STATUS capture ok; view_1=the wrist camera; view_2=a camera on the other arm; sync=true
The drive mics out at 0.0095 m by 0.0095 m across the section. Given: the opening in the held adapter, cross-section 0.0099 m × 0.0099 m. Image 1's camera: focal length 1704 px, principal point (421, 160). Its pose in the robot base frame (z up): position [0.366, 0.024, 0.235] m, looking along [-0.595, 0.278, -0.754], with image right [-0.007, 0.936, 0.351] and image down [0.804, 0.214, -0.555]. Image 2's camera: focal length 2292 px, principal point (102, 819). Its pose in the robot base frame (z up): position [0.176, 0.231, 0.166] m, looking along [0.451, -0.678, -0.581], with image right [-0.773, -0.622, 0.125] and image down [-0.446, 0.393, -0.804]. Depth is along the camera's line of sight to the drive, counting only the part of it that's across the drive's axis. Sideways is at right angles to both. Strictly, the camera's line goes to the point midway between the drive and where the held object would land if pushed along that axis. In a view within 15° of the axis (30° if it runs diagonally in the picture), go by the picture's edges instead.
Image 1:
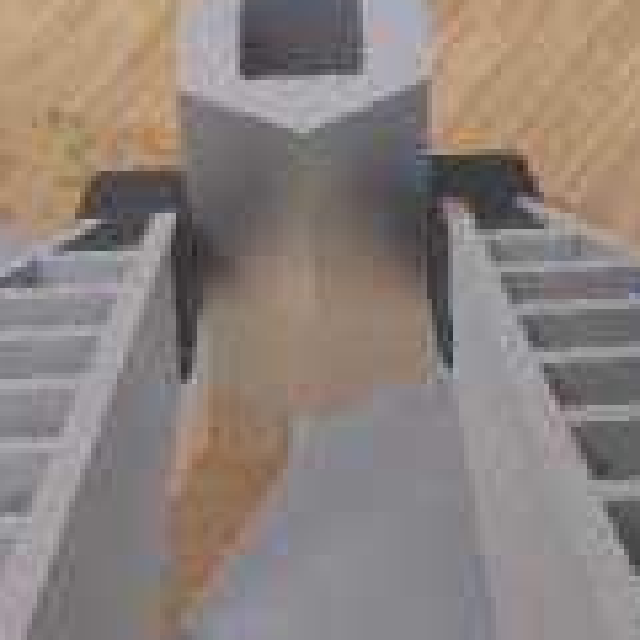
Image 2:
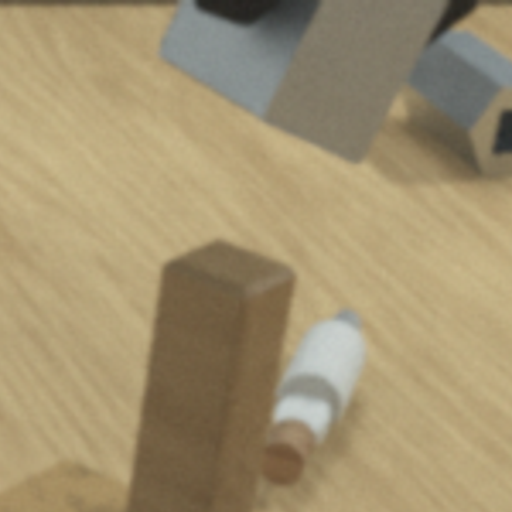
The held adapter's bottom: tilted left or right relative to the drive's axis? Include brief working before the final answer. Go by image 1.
Bottom at (317, 329)
30 mm back along its center line: (304, 91)
If it were straight, that would be at (430, 150)
The difference has a component of 138.8 px left
At about 12.33 px/mm, that's 138.8 / 12.33 = 11.3 mm
Its upper end leans asin(11.3 / 30) = 22° that way, so its bottom points right
Answer: right
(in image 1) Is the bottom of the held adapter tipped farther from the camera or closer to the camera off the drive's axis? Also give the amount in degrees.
0 degrees
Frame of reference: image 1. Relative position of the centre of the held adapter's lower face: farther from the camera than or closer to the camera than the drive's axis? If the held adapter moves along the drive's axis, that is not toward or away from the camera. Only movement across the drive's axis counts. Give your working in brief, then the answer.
Image 1: bottom at (317, 329), drive at (247, 412)
Image 2: bottom at (257, 104), drive at (231, 262)
Let g be the gap along the axis, d the offset away from image 1's camera, and s the offset to the right in image 1
s ≈ 1.4 mm
In image 1 it looks 9.9 mm out along the axis: 0.51 g + 0.86 d - 0.01 s = 9.9
In image 2 it looks 13.6 mm out along the axis: 0.93 g - 0.31 d - 0.2 s = 13.6
Solving: g = 15.7 mm, d = 2.2 mm
Answer: farther
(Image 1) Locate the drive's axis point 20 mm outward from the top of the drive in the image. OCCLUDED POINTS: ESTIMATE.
(307, 314)
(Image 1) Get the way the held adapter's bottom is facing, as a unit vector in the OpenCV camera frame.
[-0.01, 0.72, 0.70]
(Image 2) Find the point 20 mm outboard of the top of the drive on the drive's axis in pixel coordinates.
(267, 45)
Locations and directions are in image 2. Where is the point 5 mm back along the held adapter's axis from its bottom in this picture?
(284, 51)
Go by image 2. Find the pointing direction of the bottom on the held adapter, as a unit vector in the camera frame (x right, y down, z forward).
[-0.45, 0.81, 0.38]
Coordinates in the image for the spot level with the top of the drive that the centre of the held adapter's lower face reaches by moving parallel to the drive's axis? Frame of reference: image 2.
(229, 273)
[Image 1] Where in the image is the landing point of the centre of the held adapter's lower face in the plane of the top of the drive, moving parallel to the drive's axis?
(269, 403)
